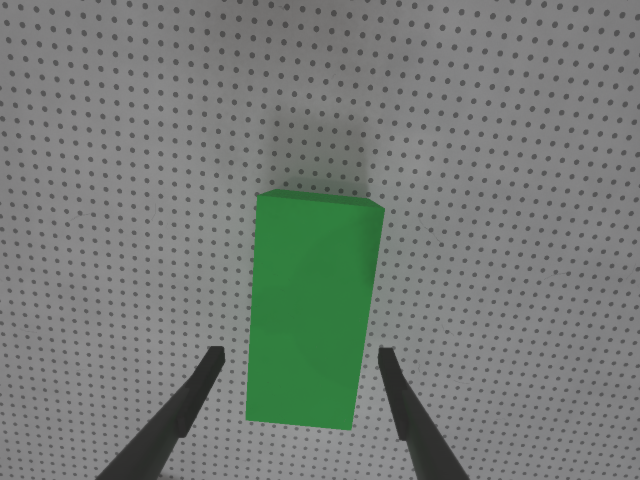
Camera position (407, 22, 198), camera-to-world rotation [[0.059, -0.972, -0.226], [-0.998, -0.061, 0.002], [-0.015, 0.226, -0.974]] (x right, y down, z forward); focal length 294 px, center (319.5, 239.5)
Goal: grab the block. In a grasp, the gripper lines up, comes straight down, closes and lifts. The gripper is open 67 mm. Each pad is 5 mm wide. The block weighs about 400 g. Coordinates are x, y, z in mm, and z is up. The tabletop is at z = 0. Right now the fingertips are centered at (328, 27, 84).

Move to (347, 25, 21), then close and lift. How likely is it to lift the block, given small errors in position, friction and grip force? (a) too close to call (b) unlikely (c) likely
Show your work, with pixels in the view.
Open fingertips: (261, 268) and (367, 269)
Their height above the table: 21 mm
Way in: clear.
The fingers overlap it by 35 mm from their tips.
Width at the pads: 62 mm
Once gripped, the pads press on it about 5° from head-on.
Weight: about 400 g
Center of mass: (311, 301), 19 mm horizontally from the middle of where it's gripped
The pads can hold that.
Answer: c
